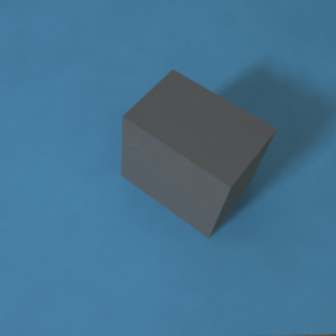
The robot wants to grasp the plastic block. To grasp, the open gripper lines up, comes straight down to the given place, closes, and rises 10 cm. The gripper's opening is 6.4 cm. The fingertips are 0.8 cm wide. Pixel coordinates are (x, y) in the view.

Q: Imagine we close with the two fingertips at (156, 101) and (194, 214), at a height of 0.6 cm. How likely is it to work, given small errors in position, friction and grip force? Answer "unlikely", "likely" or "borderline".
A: unlikely
